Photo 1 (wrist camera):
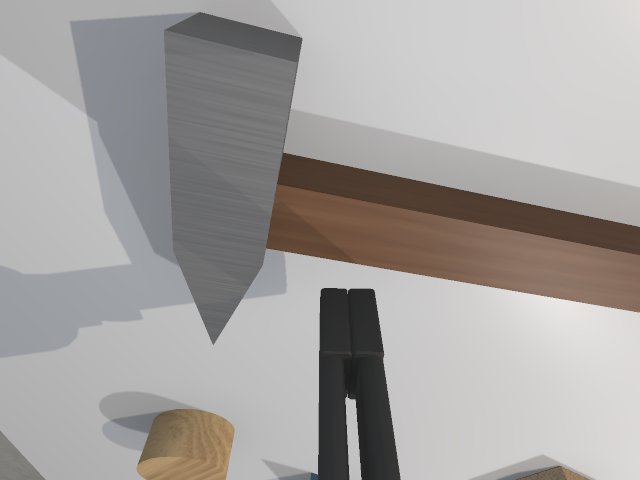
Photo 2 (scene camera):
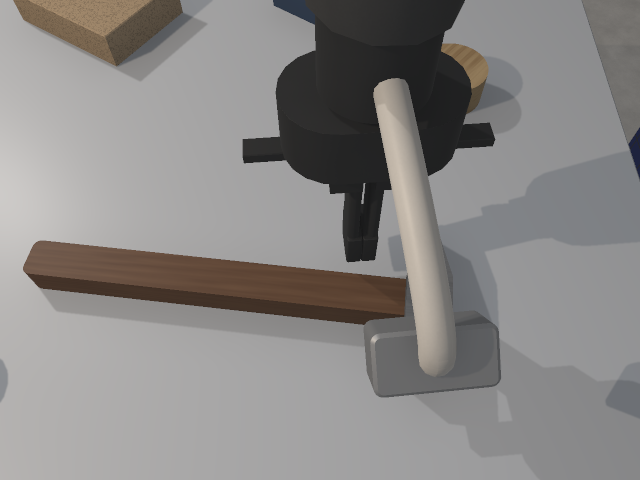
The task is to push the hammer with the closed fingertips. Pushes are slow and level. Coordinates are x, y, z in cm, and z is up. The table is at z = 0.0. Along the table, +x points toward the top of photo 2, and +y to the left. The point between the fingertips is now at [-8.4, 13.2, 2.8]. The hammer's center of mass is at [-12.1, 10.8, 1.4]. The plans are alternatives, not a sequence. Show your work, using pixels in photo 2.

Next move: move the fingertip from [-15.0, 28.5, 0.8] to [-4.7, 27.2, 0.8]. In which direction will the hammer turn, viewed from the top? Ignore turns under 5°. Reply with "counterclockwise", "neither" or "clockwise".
Center of mass: [397, 306]
Path: [110, 353] to [157, 214]
Looking along the push, its line passes 17.2 cm left of the center of mass.
Pushing on the left turns it clockwise.
Answer: clockwise

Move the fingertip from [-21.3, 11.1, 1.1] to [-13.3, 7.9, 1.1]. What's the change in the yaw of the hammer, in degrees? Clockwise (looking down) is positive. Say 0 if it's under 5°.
Center of mass: [397, 306]
Path: [403, 461] to [445, 324]
Looking along the push, its line passes 3.1 cm right of the center of mass.
Pushing on the right turns it counterclockwise.
Answer: -26

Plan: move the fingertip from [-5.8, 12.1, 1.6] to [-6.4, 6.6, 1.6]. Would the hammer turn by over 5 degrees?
Center of mass: [397, 306]
Path: [371, 221] to [453, 228]
Looking along the push, its line passes 6.1 cm left of the center of mass.
Pushing on the left turns it clockwise.
Answer: Yes.

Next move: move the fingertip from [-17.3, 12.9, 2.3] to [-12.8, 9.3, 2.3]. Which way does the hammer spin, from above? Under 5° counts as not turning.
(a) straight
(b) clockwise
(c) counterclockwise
Center of mass: [397, 306]
Path: [368, 383] to [424, 309]
Looking along the push, its line passes 1.5 cm right of the center of mass.
Pushing on the right turns it counterclockwise.
Answer: c
